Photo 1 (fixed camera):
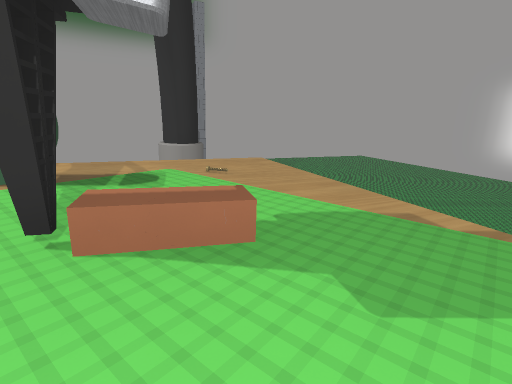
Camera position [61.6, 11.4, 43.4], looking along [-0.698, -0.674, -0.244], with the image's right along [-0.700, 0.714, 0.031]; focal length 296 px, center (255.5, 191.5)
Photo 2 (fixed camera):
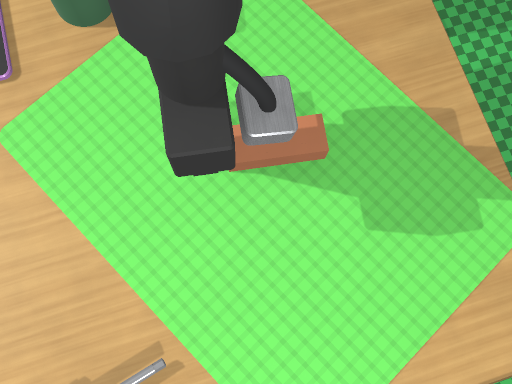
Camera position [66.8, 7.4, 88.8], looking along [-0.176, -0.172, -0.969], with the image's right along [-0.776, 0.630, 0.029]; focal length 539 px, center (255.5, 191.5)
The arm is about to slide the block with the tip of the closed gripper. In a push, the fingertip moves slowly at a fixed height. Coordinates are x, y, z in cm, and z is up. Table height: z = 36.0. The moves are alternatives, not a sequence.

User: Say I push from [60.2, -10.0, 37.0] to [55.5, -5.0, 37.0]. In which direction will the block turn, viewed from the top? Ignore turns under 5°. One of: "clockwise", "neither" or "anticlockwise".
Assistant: anticlockwise

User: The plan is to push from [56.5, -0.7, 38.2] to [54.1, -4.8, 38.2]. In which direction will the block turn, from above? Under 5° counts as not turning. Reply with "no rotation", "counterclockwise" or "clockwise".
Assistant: clockwise
